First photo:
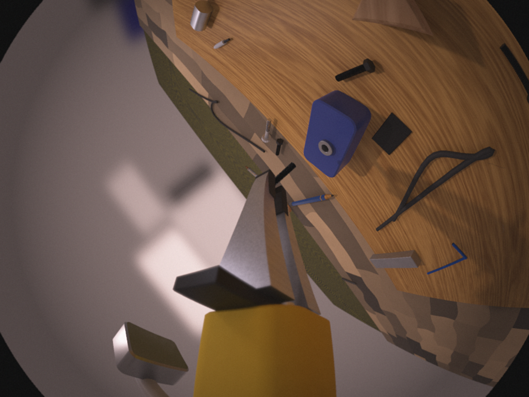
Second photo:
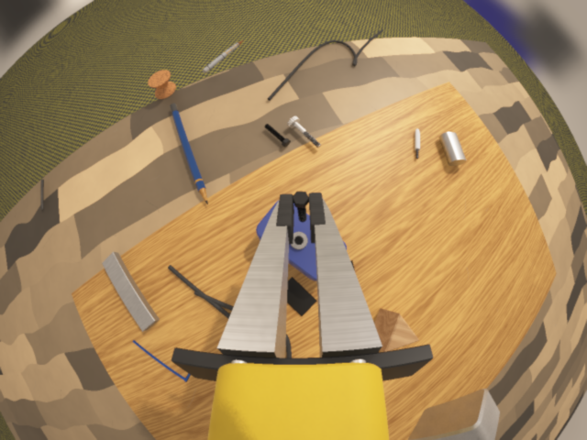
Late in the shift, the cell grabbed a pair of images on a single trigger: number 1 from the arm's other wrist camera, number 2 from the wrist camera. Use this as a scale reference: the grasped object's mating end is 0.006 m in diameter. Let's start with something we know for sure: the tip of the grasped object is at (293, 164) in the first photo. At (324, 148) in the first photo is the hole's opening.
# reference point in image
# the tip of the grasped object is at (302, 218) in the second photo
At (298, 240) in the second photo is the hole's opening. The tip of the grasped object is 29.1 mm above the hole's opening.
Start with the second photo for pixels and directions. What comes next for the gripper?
Tilt the grasped object's rear end 8 degrees right and 8 degrees down in the image, pivoting on its leading end. Move the grasped object 12 mm down in the image. Then slide it straight in.
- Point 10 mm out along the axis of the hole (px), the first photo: (317, 154)
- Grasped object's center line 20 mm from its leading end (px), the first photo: (276, 180)
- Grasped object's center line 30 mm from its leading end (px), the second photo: (300, 201)
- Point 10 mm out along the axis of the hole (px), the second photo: (300, 238)
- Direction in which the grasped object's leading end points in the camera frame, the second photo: [0.07, 0.36, 0.93]
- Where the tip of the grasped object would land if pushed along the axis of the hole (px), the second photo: (299, 226)
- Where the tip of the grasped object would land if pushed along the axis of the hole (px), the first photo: (315, 147)

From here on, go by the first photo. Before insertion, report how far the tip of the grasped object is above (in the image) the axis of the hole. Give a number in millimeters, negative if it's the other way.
6

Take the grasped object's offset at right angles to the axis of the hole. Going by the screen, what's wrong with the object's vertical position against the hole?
It's high

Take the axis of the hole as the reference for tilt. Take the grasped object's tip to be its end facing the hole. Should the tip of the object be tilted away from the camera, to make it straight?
Yes
